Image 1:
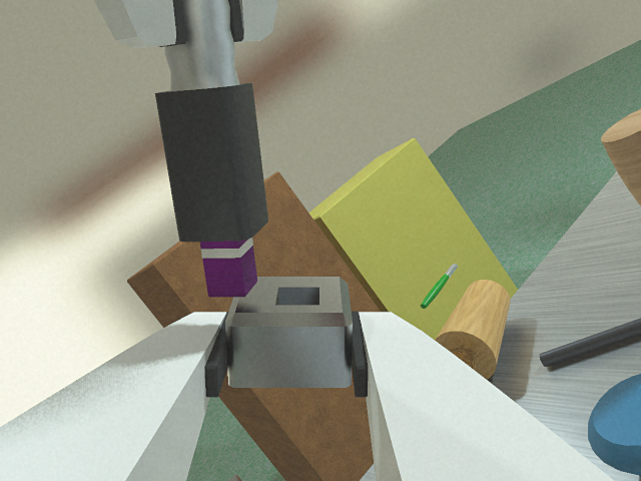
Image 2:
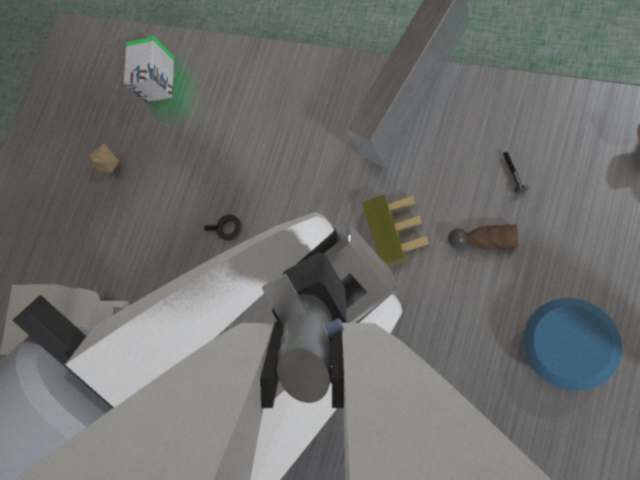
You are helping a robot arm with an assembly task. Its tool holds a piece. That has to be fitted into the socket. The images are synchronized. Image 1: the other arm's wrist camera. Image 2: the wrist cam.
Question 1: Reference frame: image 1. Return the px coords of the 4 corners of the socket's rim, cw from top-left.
(278, 287), (319, 287), (319, 304), (275, 304)

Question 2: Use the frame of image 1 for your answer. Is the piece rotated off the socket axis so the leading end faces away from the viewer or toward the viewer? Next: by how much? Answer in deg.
2.0 deg toward

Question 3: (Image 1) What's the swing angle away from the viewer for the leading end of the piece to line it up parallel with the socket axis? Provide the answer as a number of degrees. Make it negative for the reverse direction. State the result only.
2.0

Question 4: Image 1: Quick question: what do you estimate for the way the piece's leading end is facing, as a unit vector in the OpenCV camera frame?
[0.09, 0.96, 0.28]

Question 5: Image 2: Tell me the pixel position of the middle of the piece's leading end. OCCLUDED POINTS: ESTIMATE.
(315, 270)

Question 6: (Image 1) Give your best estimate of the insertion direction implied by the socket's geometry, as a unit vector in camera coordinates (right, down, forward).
[0.00, 0.95, 0.31]

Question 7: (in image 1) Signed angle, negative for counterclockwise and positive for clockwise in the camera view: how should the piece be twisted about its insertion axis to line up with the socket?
-11.8°

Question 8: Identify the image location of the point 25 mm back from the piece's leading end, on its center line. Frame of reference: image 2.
(312, 297)

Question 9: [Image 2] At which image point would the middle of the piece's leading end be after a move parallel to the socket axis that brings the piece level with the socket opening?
(315, 267)

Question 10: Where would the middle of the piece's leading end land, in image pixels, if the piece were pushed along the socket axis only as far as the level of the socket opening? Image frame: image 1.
(234, 301)

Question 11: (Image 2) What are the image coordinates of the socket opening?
(348, 291)

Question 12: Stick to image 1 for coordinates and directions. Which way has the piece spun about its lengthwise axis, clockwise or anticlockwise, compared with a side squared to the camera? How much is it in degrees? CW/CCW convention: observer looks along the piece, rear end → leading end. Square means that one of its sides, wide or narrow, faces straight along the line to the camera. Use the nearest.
22.9 deg clockwise

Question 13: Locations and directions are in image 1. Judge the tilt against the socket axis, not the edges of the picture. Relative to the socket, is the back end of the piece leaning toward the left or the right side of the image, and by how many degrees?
Toward the left side, 4.9 degrees

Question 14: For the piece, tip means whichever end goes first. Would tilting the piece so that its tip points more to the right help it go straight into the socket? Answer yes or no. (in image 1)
no

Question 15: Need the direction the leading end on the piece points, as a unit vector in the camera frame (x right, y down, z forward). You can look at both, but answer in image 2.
[0.03, -0.22, 0.98]

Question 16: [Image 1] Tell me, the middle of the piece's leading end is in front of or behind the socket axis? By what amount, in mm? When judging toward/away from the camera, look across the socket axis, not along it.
1.4 mm in front

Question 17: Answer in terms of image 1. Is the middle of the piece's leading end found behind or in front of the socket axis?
in front

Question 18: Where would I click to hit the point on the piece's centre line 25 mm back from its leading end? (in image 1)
(217, 170)

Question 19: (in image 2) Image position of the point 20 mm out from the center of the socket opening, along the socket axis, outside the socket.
(352, 318)

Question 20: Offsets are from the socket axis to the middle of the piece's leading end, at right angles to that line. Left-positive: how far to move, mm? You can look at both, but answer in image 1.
-13.4 mm

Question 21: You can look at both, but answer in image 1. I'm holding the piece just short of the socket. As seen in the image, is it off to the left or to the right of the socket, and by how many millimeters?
To the left, 13.4 mm

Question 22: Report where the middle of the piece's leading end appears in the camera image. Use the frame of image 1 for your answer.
(233, 289)

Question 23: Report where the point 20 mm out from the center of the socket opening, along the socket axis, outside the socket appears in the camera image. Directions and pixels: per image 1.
(297, 205)

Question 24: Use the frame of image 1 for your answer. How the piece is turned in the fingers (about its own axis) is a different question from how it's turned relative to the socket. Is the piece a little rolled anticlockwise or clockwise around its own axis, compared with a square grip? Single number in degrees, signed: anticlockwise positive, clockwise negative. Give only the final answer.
28.4

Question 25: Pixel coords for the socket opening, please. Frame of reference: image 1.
(298, 295)
